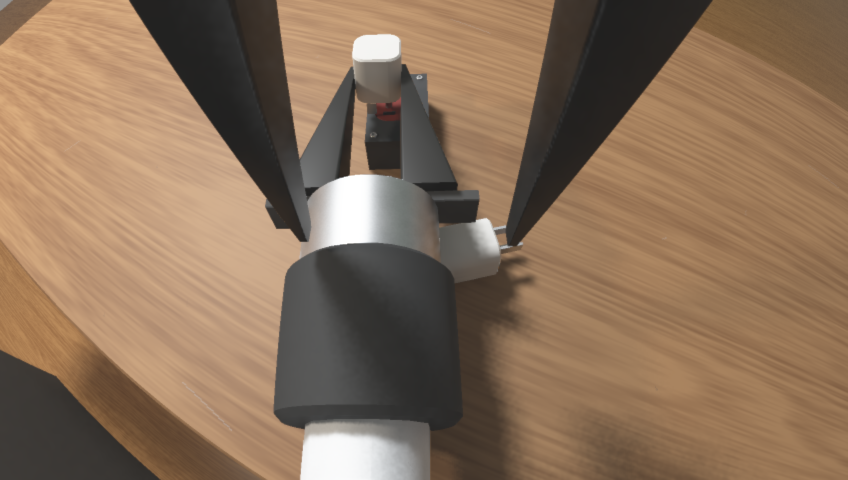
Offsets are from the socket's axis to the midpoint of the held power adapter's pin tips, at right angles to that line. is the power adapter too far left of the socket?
yes
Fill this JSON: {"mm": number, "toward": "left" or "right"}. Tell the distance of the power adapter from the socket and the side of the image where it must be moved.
{"mm": 11.5, "toward": "right"}
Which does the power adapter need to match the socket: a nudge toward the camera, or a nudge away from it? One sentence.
It needs a nudge away from the camera.
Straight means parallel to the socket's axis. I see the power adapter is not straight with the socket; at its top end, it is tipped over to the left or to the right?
It is tipped to the right.
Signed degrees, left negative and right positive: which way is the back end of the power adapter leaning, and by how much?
+2°
